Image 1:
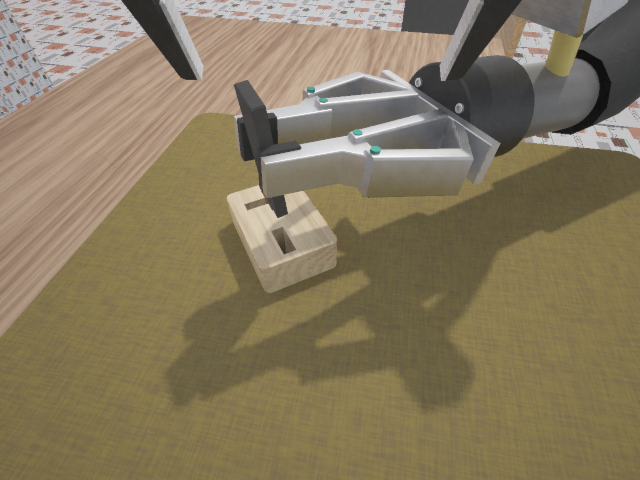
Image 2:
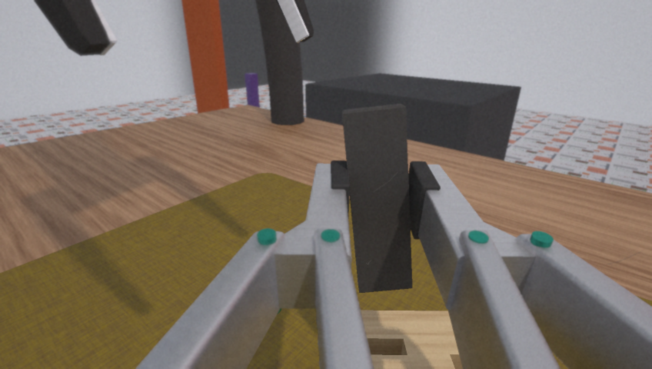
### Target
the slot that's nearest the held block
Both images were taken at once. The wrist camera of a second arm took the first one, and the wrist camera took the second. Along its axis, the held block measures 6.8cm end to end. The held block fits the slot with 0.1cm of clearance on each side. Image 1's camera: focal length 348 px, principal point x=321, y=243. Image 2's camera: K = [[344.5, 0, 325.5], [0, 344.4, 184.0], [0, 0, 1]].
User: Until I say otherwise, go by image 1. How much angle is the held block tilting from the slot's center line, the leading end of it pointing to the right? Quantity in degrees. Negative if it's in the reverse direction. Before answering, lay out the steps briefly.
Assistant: Leading end at x=276, y=204
50 mm back along its center line: x=258, y=131
If it were straight, that would be at x=264, y=121
The difference has a component of 7.3 px to the left
At about 2.27 px/mm, that's 7.3 / 2.27 = 3.2 mm
Its tail end leans asin(3.2 / 50) = 4° that way, so its leading end points to the right
Final answer: +4
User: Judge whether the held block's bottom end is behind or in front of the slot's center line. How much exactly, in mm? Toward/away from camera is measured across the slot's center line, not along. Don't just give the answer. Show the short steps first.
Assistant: Image 1: leading end at x=276, y=204, slot at x=283, y=240
Image 2: leading end at x=384, y=286, slot at x=379, y=346
Let g be the gap along the axis, d the offset away from image 1's camera, and s the offset to the right in image 1
s ≈ -1.3 mm
In image 1 it looks 20.4 mm out along the axis: 0.68 g + 0.73 d = 20.4
In image 2 it looks -0.1 mm across the axis (right is positive): 1.0 d - 0.06 s = -0.1
Solving: g = 30.2 mm, d = -0.2 mm
Final answer: 0.2 mm in front
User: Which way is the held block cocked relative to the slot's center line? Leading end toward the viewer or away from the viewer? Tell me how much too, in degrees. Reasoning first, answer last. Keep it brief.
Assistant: Leading end at x=276, y=204
50 mm back along its center line: x=258, y=131
If it were straight, that would be at x=264, y=121
The difference has a component of 8.2 px toward the viewer
At about 1.16 px/mm, that's 8.2 / 1.16 = 7.1 mm
Its tail end leans asin(7.1 / 50) = 8° that way, so its leading end points away from the viewer
Final answer: 8° away
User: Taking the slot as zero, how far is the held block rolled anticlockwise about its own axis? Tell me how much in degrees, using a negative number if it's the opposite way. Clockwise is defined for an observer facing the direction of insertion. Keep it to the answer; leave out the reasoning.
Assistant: 0
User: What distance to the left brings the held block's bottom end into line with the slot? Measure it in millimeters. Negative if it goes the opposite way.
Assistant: -1.3
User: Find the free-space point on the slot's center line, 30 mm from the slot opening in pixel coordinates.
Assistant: x=278, y=204
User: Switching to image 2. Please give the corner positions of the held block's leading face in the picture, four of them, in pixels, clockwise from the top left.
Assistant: x=359, y=285, x=407, y=281, x=410, y=288, x=360, y=293
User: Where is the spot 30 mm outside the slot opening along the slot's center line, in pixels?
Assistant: x=384, y=289
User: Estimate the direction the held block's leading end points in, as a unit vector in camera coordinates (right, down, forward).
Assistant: [0.11, 0.94, 0.31]
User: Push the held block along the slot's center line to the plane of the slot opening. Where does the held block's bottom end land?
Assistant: x=378, y=343
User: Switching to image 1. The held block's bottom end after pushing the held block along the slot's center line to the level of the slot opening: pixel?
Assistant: x=281, y=240
